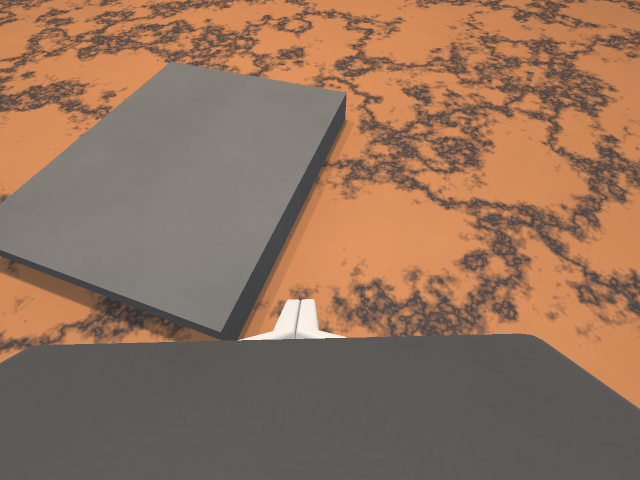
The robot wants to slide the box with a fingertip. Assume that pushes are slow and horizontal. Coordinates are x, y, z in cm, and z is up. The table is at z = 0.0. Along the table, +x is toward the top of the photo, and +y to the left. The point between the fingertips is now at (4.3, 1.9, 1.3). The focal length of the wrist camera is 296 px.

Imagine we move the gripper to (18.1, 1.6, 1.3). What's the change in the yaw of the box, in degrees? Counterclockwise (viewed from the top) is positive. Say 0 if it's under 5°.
11

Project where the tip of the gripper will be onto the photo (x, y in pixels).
(311, 119)
